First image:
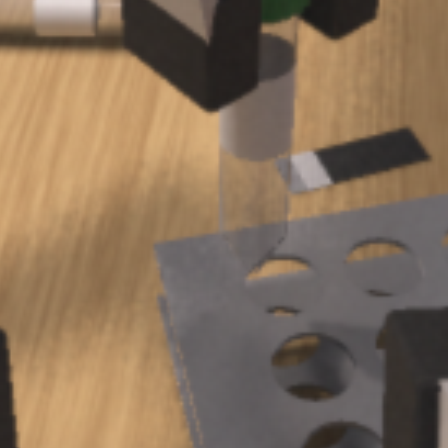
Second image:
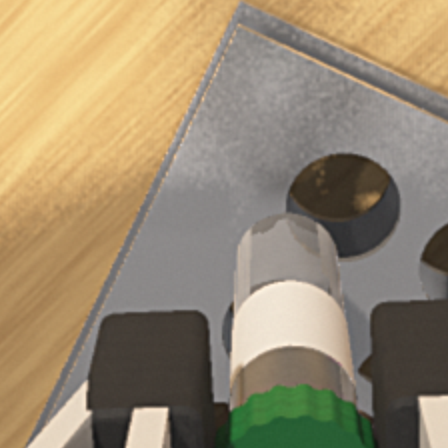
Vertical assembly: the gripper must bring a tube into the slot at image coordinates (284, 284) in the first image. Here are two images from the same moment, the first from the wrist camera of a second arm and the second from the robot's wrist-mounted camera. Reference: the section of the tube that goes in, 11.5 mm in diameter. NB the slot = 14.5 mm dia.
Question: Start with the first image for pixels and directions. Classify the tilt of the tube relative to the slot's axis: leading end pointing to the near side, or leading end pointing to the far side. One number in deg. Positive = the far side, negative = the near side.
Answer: 0
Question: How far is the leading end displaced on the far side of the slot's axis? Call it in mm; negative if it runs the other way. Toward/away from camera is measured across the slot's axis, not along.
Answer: -5
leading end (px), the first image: (252, 267)
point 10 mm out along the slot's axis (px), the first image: (286, 247)
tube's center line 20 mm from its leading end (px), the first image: (254, 185)
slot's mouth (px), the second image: (343, 208)
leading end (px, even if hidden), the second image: (285, 230)
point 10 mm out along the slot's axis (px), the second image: (347, 235)
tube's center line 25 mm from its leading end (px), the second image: (289, 311)
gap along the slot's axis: 9 mm
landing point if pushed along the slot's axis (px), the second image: (284, 204)
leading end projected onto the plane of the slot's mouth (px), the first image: (251, 302)
